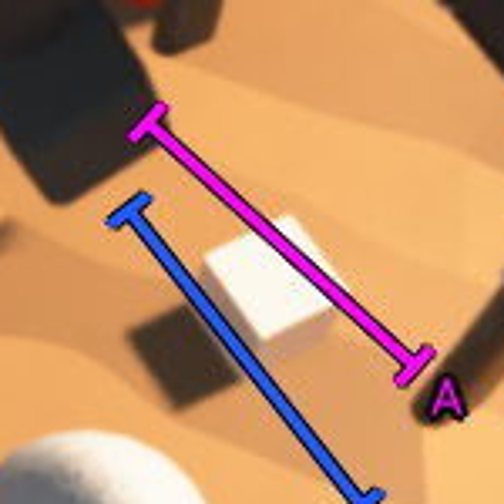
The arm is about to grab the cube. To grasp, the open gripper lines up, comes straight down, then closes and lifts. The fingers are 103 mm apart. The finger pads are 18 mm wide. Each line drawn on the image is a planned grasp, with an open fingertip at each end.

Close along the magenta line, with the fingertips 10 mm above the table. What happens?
A finger catches its edge, and pushes it aside.
